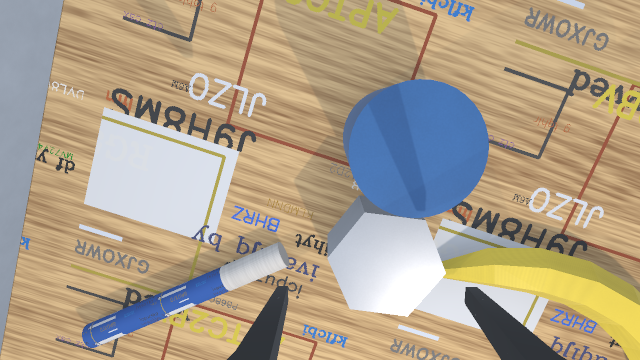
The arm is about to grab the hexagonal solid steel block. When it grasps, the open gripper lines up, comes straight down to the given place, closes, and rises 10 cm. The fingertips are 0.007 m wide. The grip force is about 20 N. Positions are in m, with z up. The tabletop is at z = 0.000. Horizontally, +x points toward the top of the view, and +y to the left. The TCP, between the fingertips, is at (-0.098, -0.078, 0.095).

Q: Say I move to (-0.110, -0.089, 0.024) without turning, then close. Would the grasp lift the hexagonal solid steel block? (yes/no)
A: yes

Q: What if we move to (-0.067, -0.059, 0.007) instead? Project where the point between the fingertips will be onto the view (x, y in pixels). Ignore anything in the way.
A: (327, 171)

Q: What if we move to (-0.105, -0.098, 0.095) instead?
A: (430, 310)
